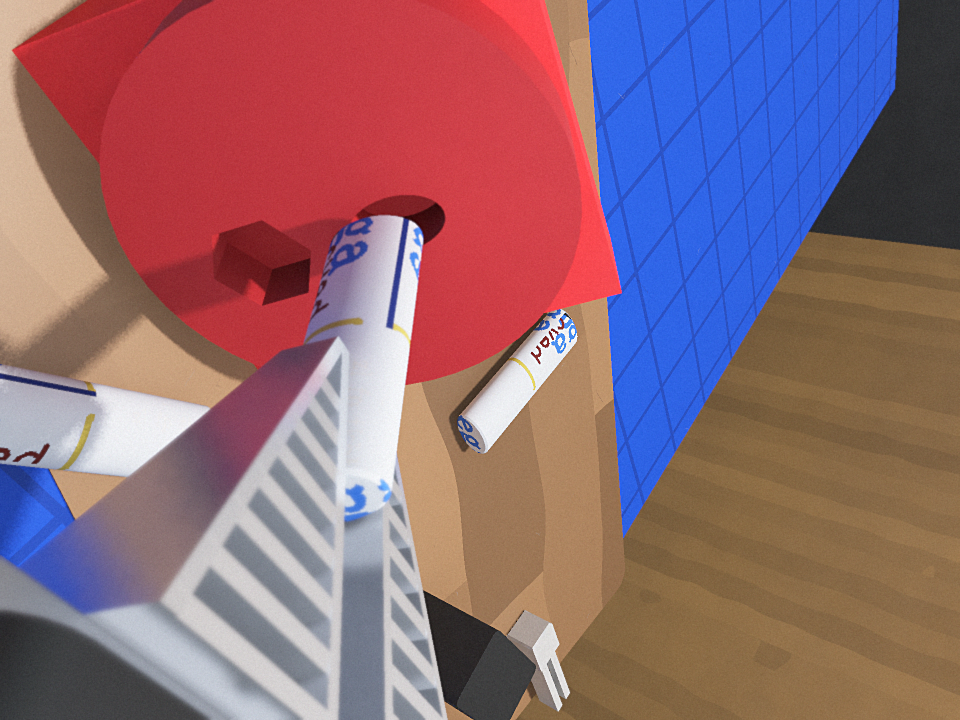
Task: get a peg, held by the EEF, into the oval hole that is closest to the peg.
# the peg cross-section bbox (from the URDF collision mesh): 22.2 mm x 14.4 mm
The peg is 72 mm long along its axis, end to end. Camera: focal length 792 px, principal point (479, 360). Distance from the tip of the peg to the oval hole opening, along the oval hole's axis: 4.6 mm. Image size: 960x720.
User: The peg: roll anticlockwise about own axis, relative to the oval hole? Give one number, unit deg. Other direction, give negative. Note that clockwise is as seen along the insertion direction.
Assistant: -0.8
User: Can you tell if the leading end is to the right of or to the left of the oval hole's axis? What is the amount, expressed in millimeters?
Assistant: left, 4.2 mm
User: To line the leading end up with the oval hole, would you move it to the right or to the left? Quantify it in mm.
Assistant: right, 4.2 mm
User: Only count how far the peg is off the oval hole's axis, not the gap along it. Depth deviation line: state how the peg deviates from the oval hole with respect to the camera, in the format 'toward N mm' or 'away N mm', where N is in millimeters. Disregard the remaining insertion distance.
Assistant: away 2.2 mm
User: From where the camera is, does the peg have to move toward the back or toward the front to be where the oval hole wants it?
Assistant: front
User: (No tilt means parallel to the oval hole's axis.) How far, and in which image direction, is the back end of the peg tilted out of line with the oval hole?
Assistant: 1.7° to the left
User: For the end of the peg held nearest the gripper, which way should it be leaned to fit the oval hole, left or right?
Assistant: right
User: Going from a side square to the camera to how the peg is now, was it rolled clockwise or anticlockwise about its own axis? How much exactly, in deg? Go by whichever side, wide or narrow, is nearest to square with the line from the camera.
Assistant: anticlockwise, 32.4°
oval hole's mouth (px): (397, 225)
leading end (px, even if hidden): (376, 241)
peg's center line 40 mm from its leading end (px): (352, 362)
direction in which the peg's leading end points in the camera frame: [0.02, -0.69, 0.72]
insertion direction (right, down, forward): [-0.01, -0.70, 0.71]
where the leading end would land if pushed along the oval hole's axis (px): (378, 230)
